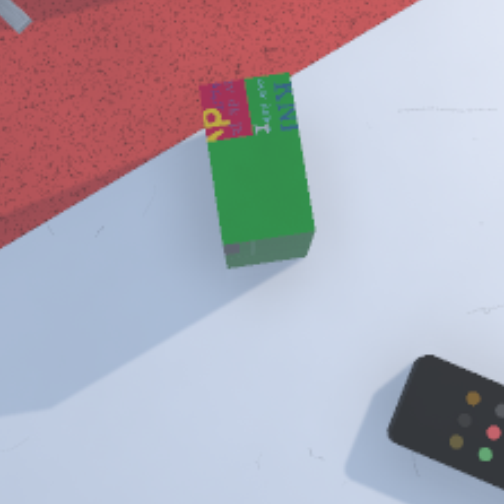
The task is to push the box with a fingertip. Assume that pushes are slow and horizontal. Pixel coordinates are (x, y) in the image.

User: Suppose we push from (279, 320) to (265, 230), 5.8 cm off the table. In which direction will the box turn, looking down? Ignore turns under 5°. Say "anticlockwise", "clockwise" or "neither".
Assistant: neither
